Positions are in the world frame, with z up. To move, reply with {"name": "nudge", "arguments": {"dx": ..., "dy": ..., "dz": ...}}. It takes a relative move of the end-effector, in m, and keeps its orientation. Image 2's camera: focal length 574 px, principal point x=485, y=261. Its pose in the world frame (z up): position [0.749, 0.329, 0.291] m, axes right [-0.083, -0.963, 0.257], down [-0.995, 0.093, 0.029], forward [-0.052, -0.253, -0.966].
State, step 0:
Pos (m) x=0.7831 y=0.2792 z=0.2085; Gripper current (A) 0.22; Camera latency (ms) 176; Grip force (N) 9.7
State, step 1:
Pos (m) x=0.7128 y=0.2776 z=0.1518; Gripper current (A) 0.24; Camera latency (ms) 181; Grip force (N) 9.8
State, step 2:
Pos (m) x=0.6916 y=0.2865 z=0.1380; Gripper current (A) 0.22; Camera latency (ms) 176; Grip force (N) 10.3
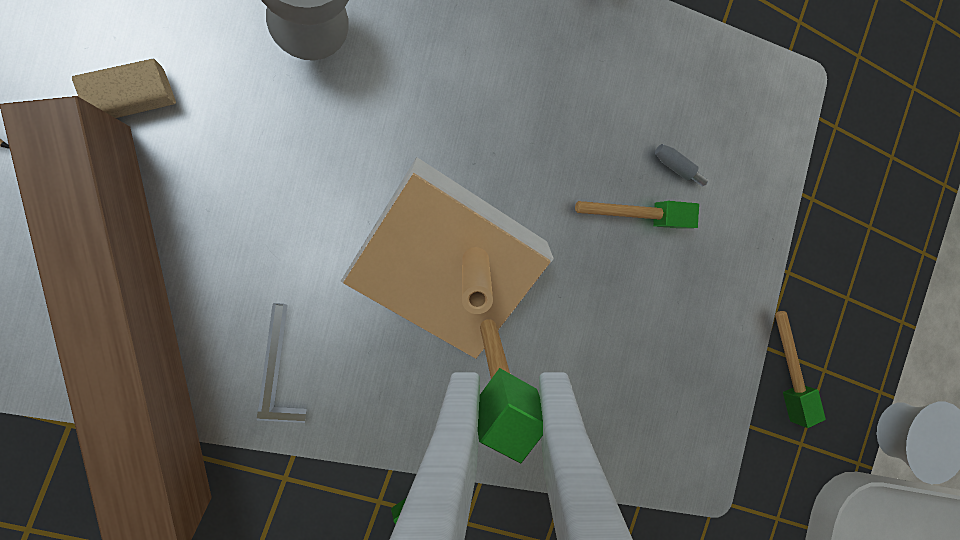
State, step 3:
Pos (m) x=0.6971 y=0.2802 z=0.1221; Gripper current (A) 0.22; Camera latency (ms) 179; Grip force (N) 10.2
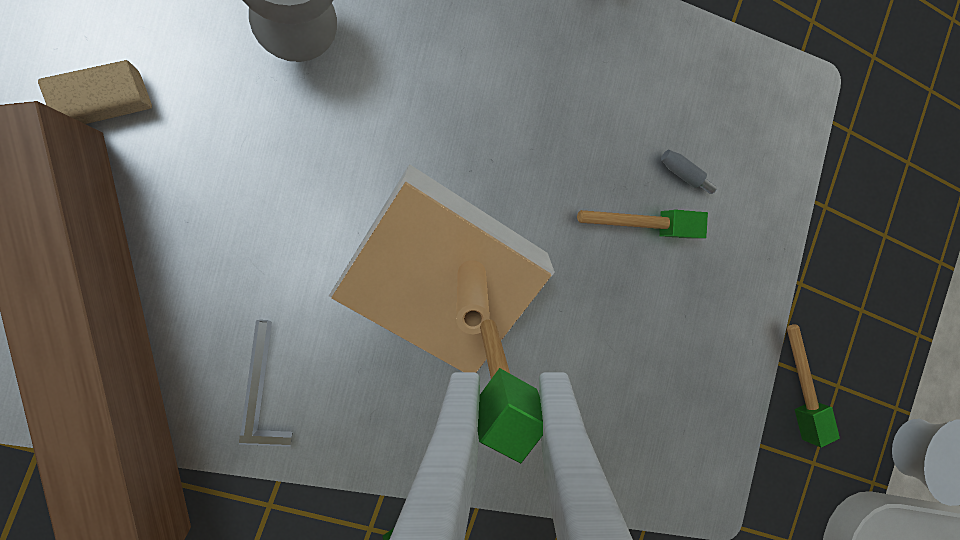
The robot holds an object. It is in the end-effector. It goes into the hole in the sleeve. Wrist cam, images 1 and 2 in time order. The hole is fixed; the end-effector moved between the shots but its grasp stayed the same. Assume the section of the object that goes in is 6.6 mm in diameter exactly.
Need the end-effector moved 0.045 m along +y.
{"name": "nudge", "arguments": {"dx": 0.0000, "dy": 0.0450, "dz": 0.0000}}
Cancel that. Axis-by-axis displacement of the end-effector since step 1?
x=-0.0157 y=0.0026 z=-0.0297
